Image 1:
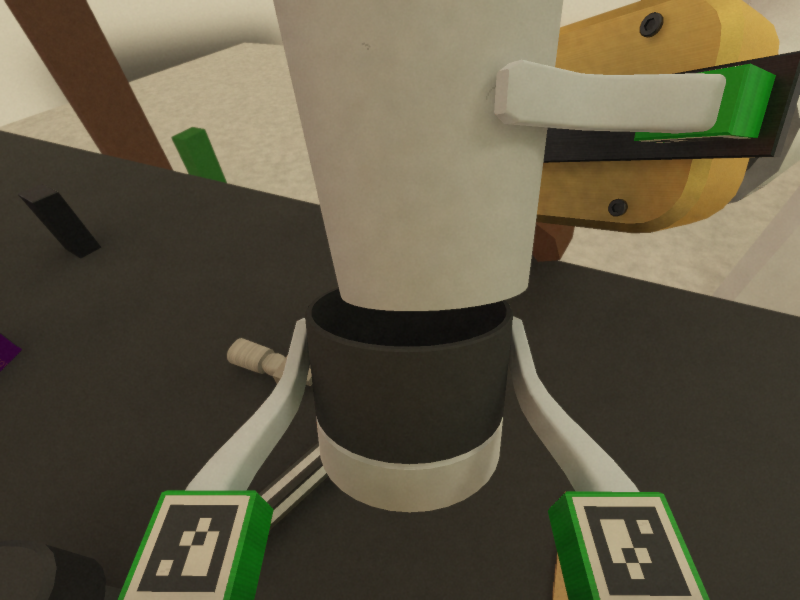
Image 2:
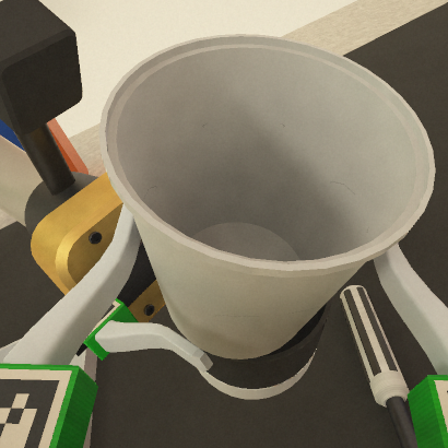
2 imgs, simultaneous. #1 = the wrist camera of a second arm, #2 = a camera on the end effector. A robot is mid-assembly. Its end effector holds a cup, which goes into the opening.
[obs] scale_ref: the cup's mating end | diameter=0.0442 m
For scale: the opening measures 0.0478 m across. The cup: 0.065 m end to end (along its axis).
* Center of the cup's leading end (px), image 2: (238, 282)
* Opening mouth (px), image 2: (253, 278)

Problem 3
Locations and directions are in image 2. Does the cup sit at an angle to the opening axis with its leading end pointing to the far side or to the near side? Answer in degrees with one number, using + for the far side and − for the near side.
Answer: 1
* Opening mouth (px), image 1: (408, 304)
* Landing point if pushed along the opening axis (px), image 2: (239, 289)
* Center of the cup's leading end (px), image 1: (432, 285)
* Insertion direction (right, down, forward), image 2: [-0.01, 0.67, 0.74]
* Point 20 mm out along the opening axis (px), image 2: (253, 244)
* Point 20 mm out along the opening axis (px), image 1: (407, 223)
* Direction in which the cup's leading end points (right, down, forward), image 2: [-0.12, 0.66, 0.74]

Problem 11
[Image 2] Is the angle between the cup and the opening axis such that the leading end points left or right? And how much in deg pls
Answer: 6° left
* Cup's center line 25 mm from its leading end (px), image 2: (247, 237)

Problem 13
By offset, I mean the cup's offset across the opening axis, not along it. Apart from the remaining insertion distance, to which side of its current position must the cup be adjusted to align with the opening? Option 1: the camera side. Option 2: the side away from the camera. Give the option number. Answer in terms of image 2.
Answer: 2
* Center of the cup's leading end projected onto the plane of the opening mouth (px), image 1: (431, 305)
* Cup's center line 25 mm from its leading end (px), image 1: (426, 177)

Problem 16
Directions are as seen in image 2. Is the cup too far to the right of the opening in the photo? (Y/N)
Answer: N

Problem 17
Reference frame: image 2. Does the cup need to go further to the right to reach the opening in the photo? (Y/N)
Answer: Y
